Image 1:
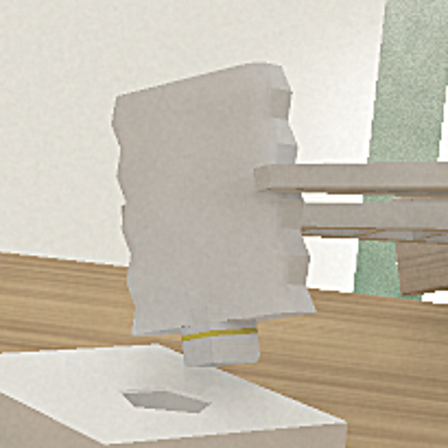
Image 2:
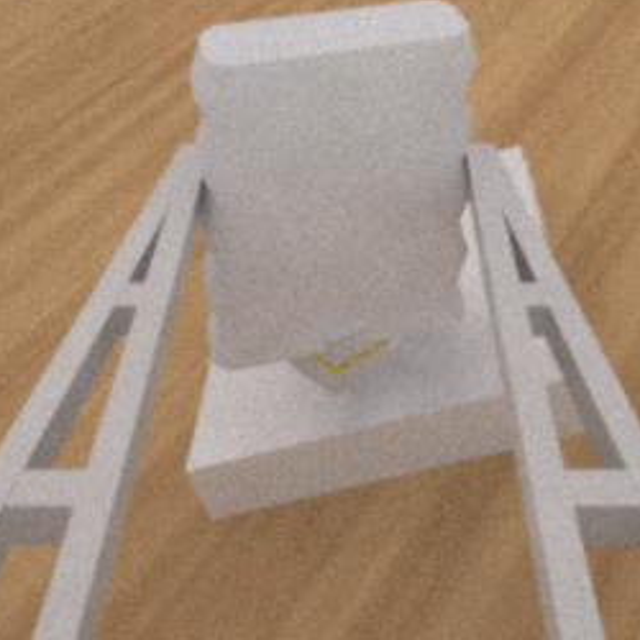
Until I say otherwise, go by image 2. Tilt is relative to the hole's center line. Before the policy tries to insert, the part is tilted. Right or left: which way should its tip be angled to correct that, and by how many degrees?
Right, 18 degrees

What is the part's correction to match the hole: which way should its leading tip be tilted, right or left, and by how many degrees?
Right, 18 degrees

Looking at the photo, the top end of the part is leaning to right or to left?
right

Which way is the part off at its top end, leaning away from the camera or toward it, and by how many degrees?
Toward the camera, 8°

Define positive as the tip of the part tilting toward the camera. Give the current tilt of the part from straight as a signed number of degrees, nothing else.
-8

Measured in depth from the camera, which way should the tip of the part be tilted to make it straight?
Toward the camera

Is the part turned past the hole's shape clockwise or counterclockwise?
counterclockwise

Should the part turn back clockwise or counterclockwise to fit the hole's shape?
clockwise

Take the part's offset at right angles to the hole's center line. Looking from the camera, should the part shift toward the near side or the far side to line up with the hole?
Far side

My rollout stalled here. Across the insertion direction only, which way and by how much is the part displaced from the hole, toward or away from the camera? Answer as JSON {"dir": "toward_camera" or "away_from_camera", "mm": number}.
{"dir": "toward_camera", "mm": 15.3}

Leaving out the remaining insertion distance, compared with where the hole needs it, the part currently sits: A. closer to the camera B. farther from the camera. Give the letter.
A
